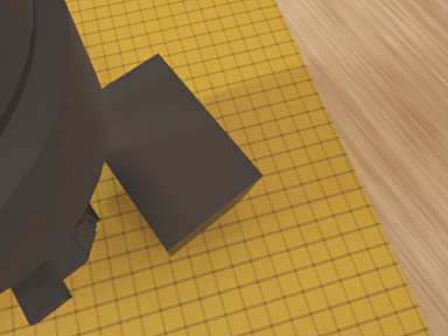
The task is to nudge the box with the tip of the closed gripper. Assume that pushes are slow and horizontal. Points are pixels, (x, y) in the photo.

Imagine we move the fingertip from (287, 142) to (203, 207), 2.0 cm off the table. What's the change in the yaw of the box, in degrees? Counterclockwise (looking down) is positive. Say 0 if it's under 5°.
-24
